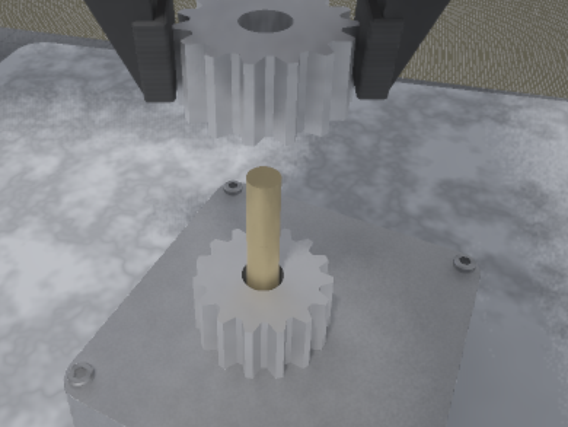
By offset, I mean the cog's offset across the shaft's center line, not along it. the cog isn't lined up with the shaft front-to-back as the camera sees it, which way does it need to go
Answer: back, away from the camera

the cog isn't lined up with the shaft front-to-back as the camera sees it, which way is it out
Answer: forward, toward the camera
